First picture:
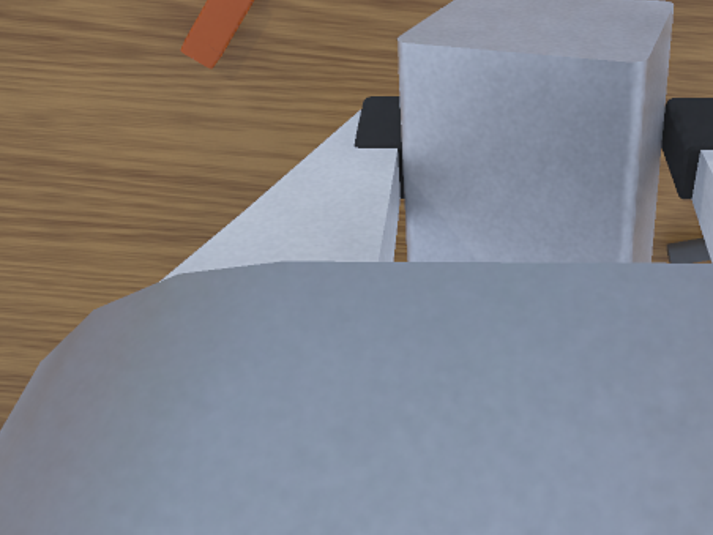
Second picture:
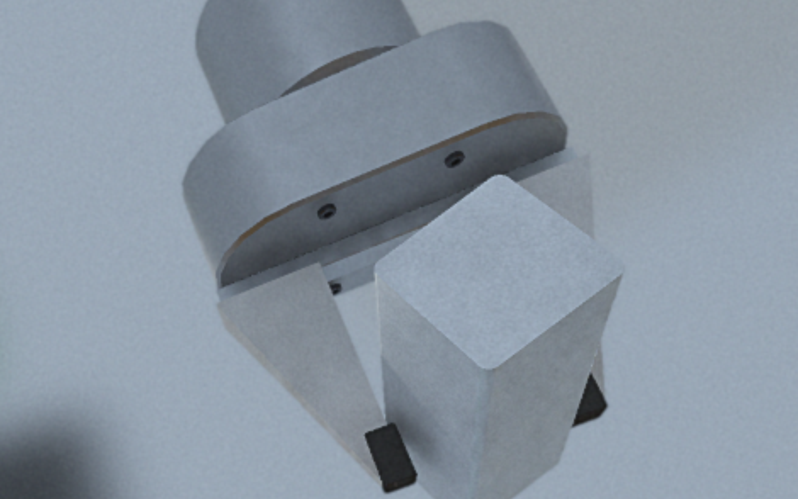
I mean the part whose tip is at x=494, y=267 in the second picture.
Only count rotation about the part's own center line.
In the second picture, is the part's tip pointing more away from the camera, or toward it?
toward
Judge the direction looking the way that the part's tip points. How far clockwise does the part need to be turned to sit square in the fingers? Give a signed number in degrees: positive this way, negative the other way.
-18
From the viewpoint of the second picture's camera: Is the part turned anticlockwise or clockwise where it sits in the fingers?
anticlockwise
